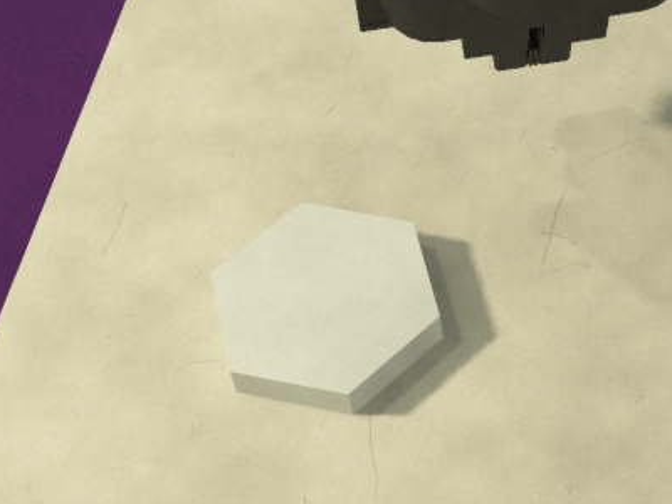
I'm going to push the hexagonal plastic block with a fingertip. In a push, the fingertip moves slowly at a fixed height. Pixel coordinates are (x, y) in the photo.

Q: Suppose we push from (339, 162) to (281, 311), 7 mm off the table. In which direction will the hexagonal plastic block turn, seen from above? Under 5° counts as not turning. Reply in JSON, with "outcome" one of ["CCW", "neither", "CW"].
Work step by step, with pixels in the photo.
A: In the photo, it goes mostly down.
The center of mass is at (327, 305).
The push's line passes left of the center of mass.
Pushing down, left of the center of mass, turns it counterclockwise.
Answer: {"outcome": "CCW"}
